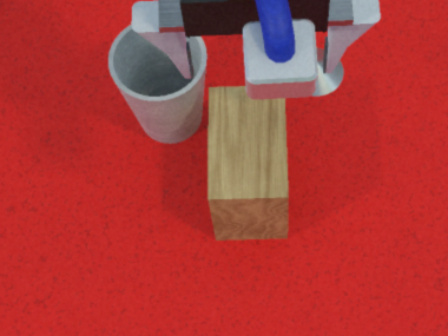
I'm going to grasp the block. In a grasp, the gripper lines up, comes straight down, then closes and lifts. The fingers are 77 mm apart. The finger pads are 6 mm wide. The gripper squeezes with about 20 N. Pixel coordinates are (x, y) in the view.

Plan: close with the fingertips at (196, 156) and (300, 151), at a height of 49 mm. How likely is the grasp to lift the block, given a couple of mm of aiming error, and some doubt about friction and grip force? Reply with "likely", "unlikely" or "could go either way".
likely
